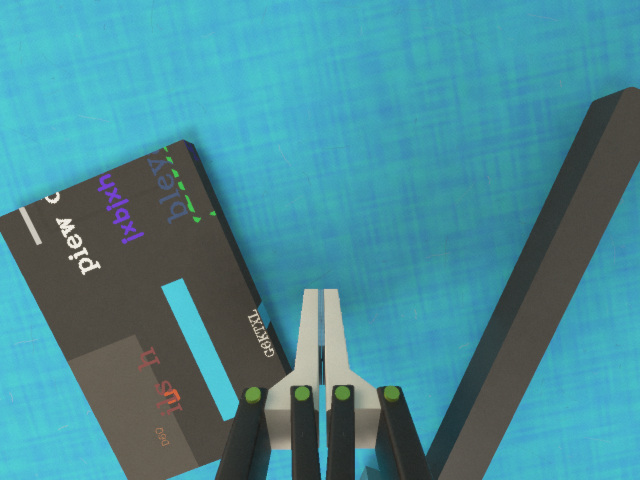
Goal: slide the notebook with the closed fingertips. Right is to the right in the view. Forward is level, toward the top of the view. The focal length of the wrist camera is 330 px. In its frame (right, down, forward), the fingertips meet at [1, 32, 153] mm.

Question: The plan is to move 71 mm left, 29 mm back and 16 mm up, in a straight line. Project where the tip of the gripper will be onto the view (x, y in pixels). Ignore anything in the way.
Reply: [153, 387]

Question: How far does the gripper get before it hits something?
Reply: About 15 mm

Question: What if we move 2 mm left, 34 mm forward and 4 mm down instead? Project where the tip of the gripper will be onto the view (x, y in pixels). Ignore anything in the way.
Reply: [316, 235]
